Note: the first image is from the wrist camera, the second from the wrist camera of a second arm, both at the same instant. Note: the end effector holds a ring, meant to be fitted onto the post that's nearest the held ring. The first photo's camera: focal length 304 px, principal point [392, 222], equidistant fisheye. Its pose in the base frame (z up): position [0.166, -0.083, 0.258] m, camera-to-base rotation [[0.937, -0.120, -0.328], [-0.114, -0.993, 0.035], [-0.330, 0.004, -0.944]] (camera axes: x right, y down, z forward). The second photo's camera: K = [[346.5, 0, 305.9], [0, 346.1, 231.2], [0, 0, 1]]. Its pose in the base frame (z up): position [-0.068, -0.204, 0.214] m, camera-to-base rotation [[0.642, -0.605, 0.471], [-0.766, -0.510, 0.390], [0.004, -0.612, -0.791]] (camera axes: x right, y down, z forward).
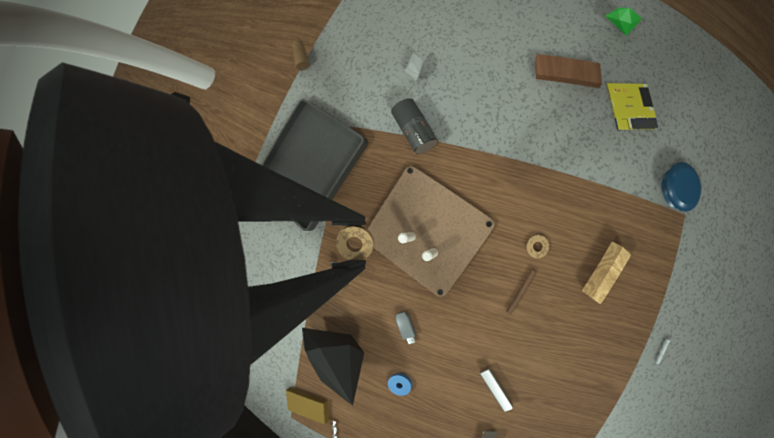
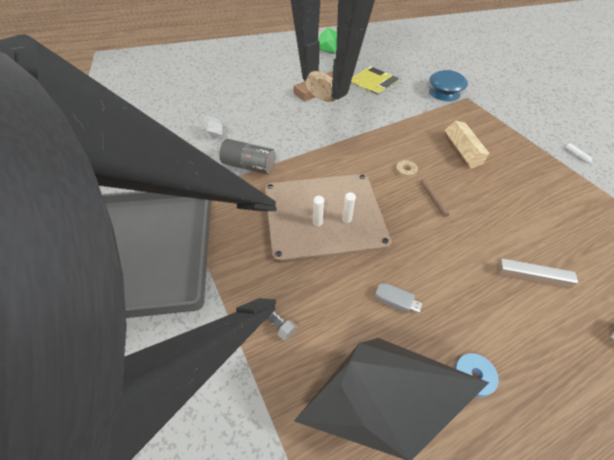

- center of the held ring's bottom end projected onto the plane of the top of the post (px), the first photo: [403, 234]
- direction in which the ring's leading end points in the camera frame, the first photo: [0.06, -0.34, 0.94]
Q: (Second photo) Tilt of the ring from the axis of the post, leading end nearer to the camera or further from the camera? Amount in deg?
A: 3 degrees further
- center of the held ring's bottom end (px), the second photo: [321, 89]
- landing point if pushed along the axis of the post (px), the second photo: [317, 195]
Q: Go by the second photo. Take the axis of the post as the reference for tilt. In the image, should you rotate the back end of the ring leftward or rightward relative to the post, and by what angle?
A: Leftward, 25°
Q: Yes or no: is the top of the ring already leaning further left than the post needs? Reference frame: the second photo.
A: no
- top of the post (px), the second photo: [318, 198]
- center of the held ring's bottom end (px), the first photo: [355, 241]
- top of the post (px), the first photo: [402, 238]
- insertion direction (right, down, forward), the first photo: [0.33, 0.00, 0.94]
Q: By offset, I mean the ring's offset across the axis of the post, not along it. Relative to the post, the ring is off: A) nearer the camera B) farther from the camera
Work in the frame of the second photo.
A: B
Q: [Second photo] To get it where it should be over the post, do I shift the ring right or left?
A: right
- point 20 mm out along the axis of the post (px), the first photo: [394, 239]
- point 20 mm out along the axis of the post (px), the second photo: [319, 180]
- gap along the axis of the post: 92.8 mm
